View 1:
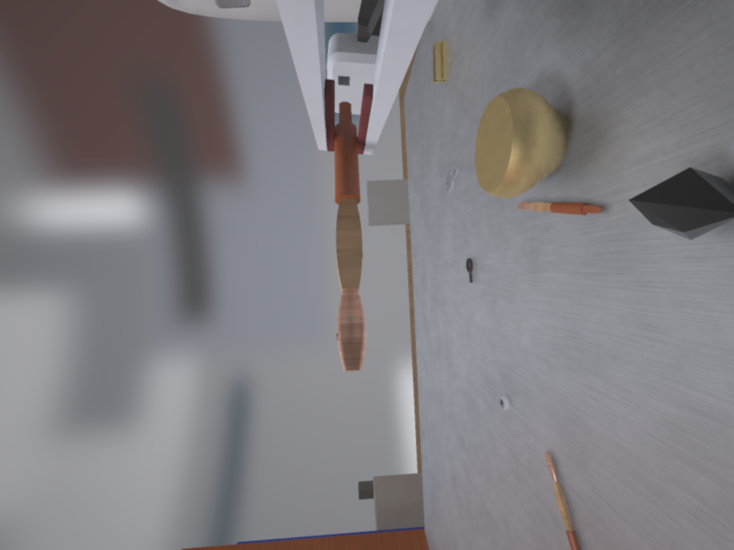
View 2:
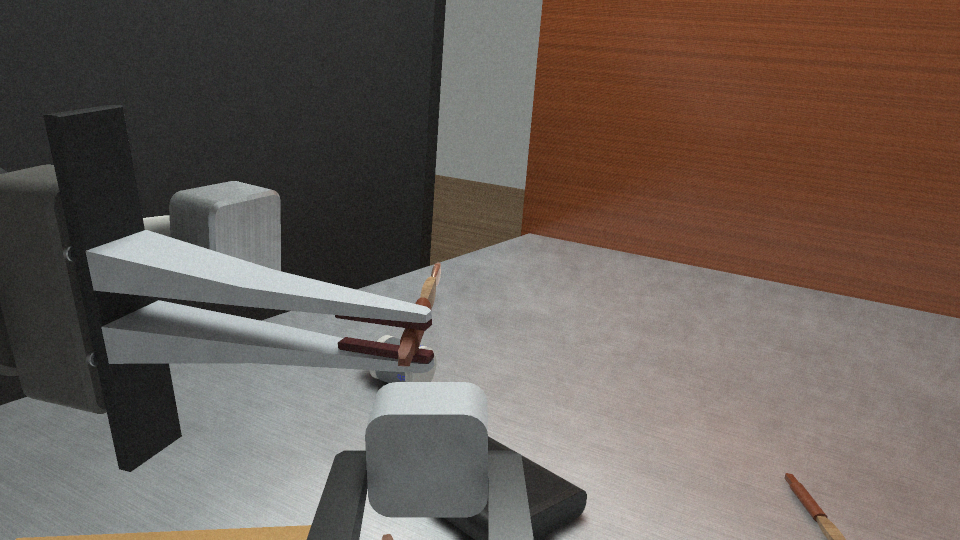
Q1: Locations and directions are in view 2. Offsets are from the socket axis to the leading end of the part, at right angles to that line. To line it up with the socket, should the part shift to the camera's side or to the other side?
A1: the camera's side
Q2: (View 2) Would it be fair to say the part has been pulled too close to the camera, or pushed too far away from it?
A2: pushed
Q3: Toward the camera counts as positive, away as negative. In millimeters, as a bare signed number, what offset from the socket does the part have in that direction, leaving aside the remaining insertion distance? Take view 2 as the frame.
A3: -1.7
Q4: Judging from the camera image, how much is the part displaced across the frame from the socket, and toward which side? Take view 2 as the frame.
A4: 5.4 mm toward the left
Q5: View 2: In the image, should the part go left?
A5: No
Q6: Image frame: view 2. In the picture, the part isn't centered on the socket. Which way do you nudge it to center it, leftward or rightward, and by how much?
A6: Rightward, 5.4 mm
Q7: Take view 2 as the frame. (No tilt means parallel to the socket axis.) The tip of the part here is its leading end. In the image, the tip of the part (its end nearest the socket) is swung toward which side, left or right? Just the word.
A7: left
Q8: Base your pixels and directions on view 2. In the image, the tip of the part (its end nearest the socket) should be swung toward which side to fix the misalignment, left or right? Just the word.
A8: right
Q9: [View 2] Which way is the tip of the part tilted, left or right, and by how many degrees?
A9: Left, 3 degrees
